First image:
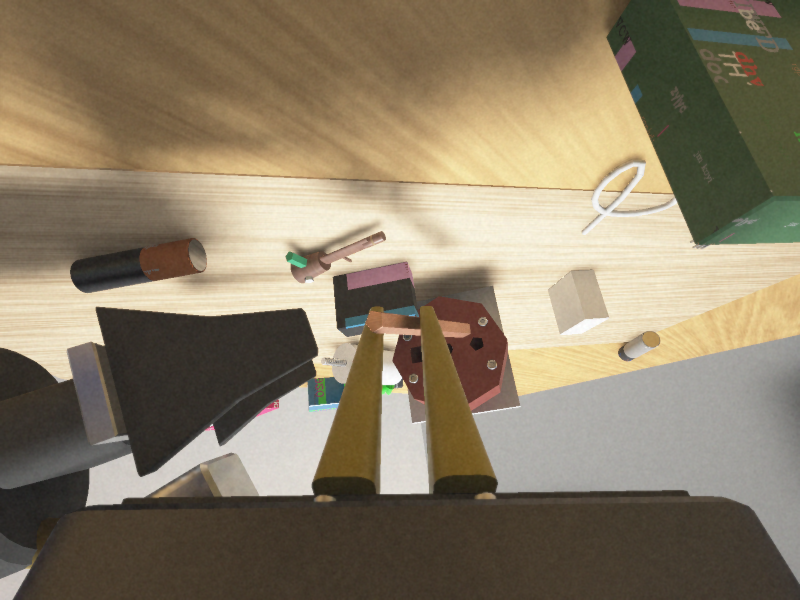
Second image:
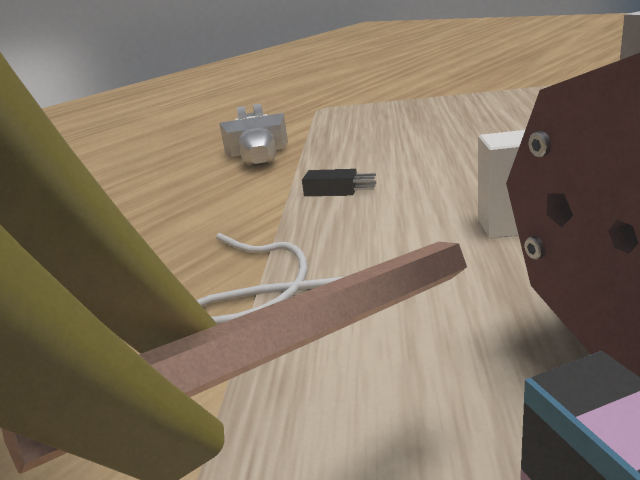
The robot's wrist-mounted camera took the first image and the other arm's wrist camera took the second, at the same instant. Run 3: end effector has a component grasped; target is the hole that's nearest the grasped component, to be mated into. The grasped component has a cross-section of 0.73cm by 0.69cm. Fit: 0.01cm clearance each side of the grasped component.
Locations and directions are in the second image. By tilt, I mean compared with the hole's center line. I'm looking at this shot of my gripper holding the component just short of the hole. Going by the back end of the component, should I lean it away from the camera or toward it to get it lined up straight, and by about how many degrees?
Away from the camera, 20.7°
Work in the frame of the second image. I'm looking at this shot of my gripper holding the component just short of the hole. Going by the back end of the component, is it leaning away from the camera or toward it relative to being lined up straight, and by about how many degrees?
Toward the camera, 20.7°
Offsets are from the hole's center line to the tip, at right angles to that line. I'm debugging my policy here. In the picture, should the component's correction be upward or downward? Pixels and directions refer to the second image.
Upward
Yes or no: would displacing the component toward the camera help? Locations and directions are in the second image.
No
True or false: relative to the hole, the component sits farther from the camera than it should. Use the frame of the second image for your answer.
False
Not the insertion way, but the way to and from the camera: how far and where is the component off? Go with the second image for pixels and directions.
2.8 mm too close to the camera
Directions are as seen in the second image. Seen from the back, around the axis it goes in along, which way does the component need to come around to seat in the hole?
Counterclockwise
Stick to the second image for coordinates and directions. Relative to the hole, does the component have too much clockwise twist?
Yes.
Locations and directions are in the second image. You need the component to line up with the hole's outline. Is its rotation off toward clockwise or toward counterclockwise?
It's off toward clockwise.
